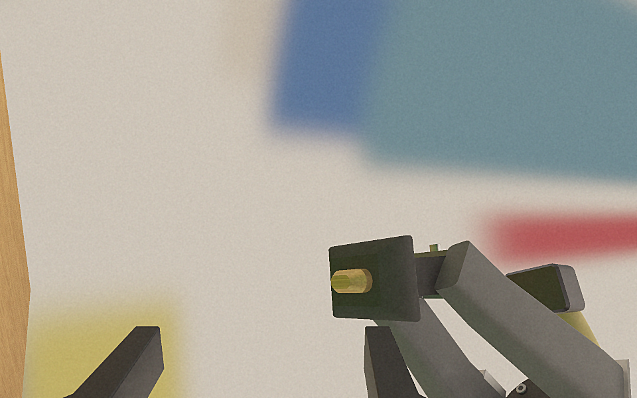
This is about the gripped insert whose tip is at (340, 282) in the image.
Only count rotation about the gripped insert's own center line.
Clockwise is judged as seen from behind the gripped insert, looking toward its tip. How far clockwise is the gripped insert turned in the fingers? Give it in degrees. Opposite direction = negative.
-11
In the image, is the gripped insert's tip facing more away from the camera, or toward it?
toward
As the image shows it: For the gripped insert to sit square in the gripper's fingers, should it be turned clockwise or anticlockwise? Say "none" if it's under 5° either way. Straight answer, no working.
anticlockwise
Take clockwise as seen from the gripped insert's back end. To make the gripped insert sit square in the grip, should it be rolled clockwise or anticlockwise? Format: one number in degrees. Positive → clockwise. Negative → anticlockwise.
11
